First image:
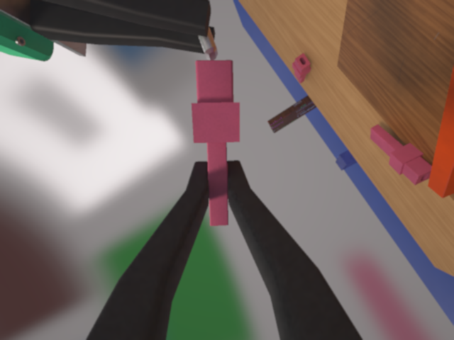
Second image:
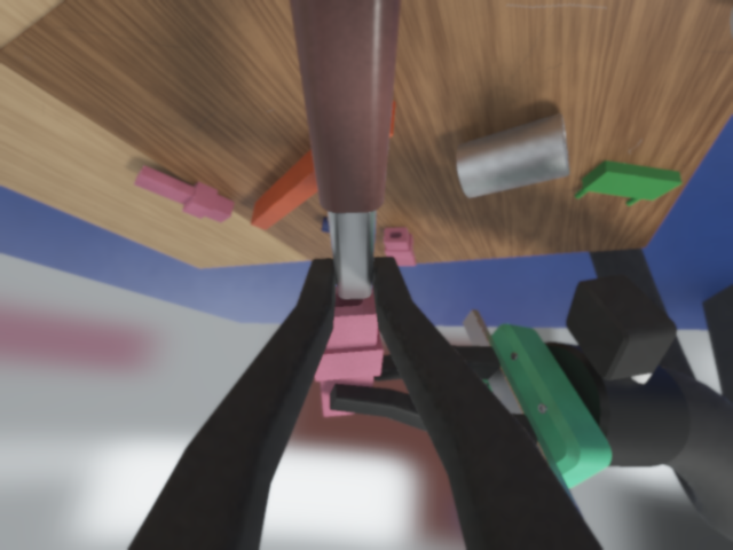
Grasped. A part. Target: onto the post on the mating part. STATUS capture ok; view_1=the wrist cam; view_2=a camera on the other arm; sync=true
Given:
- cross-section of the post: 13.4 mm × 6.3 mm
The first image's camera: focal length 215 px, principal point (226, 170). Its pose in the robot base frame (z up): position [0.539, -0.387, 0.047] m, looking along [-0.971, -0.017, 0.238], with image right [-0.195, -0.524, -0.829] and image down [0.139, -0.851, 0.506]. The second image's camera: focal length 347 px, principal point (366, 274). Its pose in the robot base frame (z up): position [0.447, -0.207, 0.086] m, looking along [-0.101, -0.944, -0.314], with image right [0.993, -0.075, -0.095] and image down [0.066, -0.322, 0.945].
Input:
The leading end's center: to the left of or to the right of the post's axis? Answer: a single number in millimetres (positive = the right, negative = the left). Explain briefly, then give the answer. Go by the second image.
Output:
Leading end at (345, 300), post at (354, 293)
Gap along the axis ≈ 4.0 mm
Pushed straight on, it lands at (345, 295)
Its miss has a component of 9.3 px to the left
Scale that way ≈ 2.56 px/mm
Offset = 9.3 / 2.56 = 3.6 mm
=> -3.6
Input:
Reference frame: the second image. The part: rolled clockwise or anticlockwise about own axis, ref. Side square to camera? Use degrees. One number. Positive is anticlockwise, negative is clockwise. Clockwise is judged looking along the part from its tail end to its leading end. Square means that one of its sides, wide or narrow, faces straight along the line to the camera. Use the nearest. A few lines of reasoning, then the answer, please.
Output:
Across its leading end, its midline runs from (314, 302) to (376, 298)
Square to the camera, that would run from (314, 300) to (376, 299)
So it's rolled about 4° clockwise
=> -4
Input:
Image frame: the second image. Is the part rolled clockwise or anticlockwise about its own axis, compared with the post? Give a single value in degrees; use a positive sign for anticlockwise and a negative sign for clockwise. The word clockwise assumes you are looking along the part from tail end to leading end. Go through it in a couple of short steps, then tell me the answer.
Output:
Across its leading end, its midline runs from (314, 302) to (376, 298)
Matched to the post, that would run from (314, 300) to (376, 299)
So it's rolled about 4° clockwise
=> -4
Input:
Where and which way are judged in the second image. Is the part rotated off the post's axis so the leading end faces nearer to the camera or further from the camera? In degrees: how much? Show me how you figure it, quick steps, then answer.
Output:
Leading end at (345, 300)
50 mm back along its center line: (346, 372)
If it were straight, that would be at (349, 341)
The difference has a component of 32.9 px nearer to the camera
At about 1.93 px/mm, that's 32.9 / 1.93 = 17.0 mm
Its tail end leans asin(17.0 / 50) = 20° that way, so its leading end points further from the camera
=> Further, 20°
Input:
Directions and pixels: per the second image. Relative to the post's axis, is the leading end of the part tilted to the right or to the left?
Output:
Right
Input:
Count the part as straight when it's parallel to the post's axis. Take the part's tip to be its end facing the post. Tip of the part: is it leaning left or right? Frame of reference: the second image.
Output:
Right.
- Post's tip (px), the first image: (212, 56)
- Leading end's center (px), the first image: (214, 67)
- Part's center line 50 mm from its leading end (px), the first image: (217, 163)
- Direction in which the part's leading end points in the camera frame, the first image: [-0.02, -0.98, -0.18]
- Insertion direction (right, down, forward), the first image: [-0.36, -0.92, -0.13]
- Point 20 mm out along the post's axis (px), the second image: (355, 313)
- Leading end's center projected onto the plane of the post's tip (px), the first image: (211, 59)
